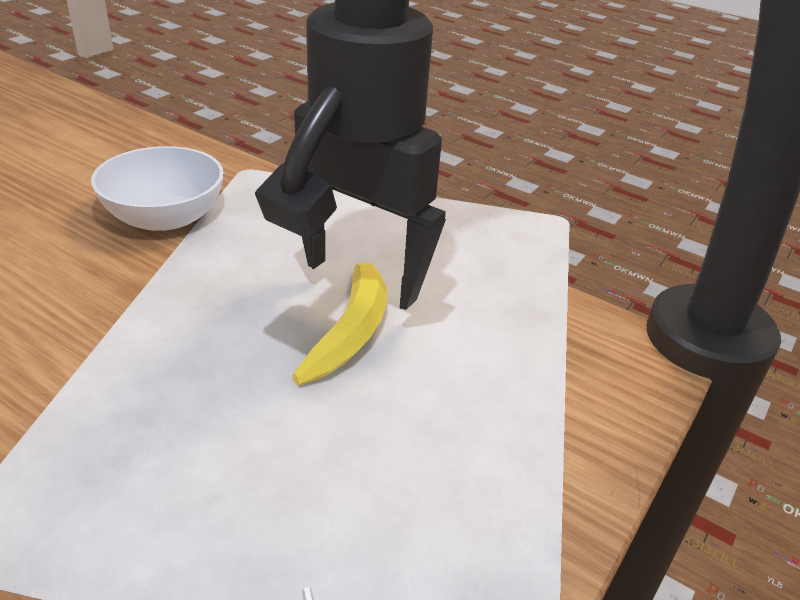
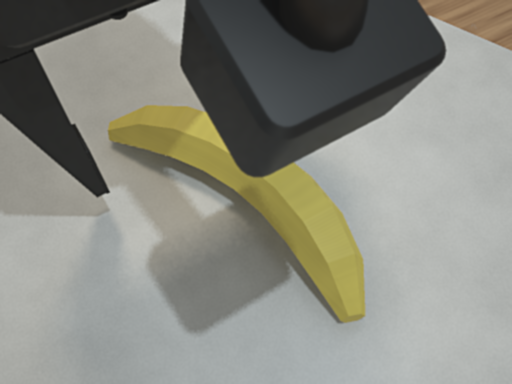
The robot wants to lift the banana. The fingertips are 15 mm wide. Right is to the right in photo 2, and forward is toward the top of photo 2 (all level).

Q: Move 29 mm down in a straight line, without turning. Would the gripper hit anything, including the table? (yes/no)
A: yes
